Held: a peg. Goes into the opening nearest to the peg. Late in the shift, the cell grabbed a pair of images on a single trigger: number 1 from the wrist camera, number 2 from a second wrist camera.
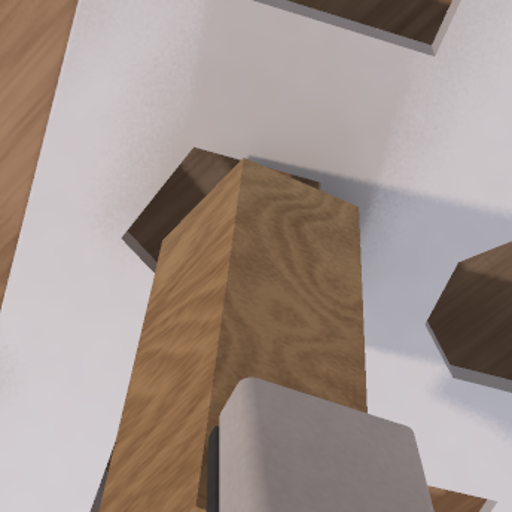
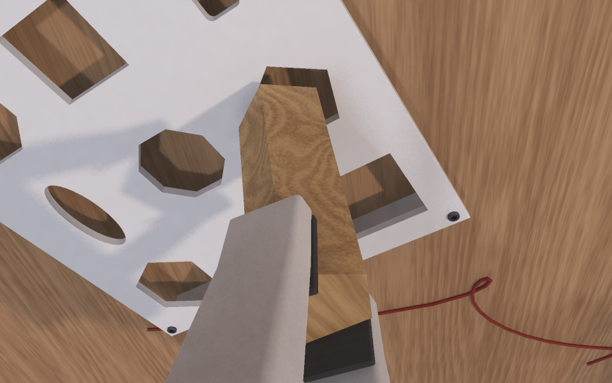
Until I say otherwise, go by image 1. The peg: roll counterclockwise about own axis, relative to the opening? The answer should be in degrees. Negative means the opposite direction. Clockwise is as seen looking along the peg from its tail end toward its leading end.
-5
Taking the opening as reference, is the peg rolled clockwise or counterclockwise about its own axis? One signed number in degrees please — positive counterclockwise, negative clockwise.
-5
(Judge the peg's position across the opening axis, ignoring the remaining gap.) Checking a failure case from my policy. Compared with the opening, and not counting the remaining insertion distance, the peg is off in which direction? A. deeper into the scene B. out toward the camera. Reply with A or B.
A
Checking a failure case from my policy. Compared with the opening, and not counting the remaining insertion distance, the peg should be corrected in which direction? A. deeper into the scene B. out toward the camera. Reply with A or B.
B
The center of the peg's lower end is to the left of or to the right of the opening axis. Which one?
Right
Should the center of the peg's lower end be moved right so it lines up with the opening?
No
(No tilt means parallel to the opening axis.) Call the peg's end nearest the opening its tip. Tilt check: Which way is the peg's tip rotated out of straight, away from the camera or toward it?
The tip is rotated 6° away from the camera.
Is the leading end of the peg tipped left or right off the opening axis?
Right
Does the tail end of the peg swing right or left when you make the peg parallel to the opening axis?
Right
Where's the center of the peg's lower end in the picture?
[266, 252]
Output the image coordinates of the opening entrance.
[229, 237]
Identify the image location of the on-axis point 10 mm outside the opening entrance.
[229, 276]
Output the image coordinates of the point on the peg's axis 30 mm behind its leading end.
[256, 361]
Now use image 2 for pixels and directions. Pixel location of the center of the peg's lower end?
[283, 118]
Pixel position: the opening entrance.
[294, 103]
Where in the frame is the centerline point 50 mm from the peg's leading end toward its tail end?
[302, 223]
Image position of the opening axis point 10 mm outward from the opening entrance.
[294, 120]
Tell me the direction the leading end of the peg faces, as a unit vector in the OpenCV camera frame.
[-0.14, -0.69, 0.71]
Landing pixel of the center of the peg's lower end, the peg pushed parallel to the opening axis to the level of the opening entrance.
[283, 112]
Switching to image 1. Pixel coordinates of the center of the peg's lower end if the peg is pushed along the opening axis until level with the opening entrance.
[265, 240]
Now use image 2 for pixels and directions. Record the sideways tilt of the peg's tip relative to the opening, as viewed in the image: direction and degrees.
Left, 7°
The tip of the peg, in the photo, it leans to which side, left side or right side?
left
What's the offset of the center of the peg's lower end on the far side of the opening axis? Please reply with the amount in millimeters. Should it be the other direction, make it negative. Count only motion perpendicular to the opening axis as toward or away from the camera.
4.1
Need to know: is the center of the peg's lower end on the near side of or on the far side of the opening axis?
Far side
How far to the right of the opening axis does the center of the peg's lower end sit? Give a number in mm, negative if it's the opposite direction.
-3.7
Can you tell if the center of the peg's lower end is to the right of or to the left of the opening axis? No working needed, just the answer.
Left
